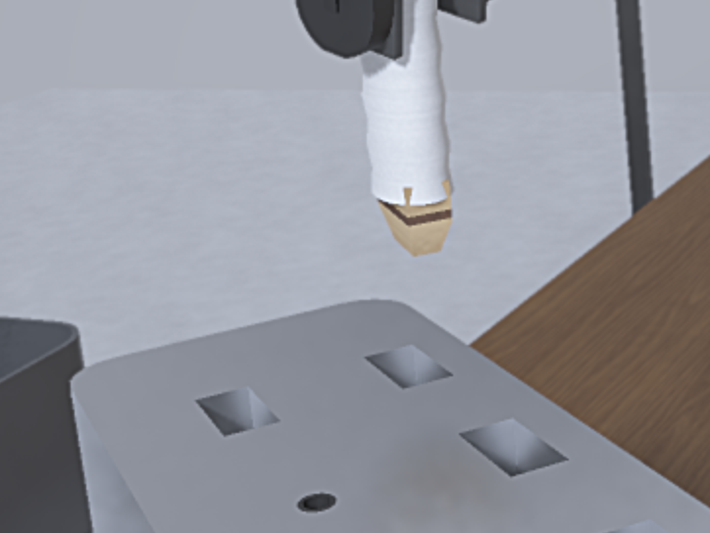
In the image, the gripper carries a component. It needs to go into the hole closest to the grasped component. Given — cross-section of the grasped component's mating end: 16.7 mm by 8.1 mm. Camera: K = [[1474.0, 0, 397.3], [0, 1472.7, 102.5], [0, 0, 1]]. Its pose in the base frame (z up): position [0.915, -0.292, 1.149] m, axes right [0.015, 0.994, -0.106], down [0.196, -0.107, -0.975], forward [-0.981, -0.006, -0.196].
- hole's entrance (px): (407, 366)
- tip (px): (417, 245)
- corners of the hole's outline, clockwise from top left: (363, 357), (412, 344), (454, 375), (402, 389)
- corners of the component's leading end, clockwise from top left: (395, 239), (420, 234), (440, 251), (414, 256)
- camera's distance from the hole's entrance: 27.0 cm
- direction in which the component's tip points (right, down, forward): [0.09, 0.97, 0.24]
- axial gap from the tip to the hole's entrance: 21.7 mm
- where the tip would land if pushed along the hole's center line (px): (429, 359)
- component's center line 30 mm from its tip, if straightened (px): (399, 81)
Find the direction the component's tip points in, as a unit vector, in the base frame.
[-0.05, -0.02, -1.00]
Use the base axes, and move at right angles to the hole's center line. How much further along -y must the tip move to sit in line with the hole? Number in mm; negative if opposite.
4.1
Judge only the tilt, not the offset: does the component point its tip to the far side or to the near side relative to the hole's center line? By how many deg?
far side, 2.8°
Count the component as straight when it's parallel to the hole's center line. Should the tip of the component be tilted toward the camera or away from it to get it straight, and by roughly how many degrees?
Toward the camera, 2.8°
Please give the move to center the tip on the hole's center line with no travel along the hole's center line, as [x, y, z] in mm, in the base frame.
[2.0, -4.1, 0.0]
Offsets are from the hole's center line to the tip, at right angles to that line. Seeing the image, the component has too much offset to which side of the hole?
The right
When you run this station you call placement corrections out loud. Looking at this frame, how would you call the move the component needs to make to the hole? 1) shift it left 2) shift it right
1
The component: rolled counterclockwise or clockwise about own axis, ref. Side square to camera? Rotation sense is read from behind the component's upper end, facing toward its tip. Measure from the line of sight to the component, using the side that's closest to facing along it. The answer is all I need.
counterclockwise
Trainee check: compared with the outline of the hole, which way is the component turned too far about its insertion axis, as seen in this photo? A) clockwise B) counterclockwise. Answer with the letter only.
A
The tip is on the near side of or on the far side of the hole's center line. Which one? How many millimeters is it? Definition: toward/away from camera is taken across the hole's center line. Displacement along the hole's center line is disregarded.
far side, 1.9 mm
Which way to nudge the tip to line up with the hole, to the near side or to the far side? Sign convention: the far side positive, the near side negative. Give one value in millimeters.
-1.9
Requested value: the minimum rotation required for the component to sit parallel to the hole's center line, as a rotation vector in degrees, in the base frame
[1, -3, 0]
